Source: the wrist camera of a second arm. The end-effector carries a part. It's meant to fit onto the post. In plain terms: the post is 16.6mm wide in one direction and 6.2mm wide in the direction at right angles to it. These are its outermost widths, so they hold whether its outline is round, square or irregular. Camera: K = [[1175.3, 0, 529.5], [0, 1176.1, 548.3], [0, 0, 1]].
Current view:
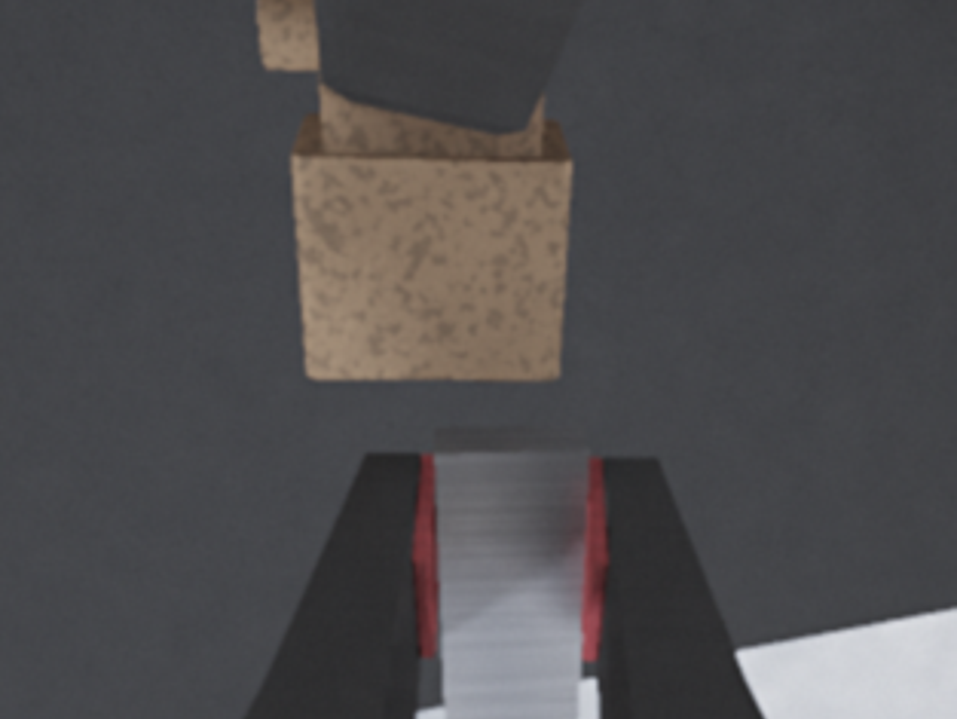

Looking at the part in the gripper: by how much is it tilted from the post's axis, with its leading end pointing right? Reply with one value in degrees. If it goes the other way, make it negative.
-2

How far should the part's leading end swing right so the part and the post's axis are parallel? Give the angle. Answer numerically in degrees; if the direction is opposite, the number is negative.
2

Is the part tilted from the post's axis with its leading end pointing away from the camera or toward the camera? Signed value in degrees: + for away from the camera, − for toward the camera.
2

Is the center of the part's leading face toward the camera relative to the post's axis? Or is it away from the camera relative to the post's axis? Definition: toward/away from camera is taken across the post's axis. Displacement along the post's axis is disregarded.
away

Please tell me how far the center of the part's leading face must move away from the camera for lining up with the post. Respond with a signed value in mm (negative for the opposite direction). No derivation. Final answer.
-4.5

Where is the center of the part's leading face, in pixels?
(433, 349)

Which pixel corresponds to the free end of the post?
(510, 438)

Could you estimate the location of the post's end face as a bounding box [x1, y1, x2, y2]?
[434, 424, 589, 454]

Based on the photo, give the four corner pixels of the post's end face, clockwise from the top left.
(434, 427), (583, 424), (589, 450), (434, 454)

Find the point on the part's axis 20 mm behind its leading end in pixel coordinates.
(433, 162)

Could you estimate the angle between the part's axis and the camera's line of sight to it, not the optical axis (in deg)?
65°

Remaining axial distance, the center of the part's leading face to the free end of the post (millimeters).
8.7 mm

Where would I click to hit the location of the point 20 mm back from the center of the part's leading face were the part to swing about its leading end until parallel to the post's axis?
(426, 160)

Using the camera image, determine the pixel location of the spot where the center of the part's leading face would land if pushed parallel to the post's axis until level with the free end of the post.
(436, 421)

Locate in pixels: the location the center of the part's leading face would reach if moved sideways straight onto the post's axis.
(510, 365)
